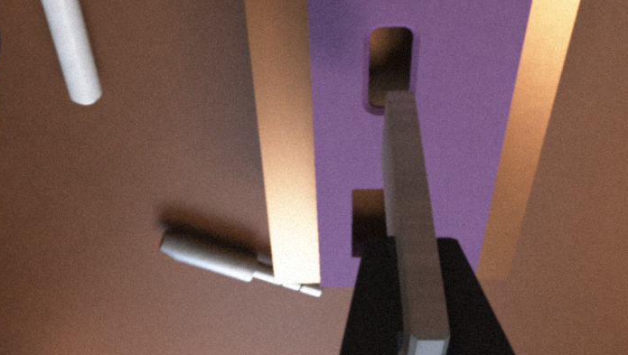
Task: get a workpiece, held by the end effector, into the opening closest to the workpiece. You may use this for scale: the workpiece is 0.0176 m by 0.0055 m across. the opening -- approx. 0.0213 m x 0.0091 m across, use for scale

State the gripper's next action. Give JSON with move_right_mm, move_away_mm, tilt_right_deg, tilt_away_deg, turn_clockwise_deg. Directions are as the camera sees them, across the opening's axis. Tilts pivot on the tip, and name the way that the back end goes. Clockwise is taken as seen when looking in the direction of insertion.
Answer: {"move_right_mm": -0.2, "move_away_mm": 0.9, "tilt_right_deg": 0, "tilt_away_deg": 0, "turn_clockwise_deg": -2}
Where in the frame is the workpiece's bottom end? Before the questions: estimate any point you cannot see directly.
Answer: (396, 123)
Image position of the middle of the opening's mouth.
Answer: (390, 72)
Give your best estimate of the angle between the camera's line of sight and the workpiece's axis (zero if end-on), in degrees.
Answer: 40.3°
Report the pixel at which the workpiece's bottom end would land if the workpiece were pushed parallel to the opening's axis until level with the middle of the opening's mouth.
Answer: (390, 68)
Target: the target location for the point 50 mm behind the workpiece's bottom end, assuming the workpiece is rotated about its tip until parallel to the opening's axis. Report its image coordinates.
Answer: (421, 336)
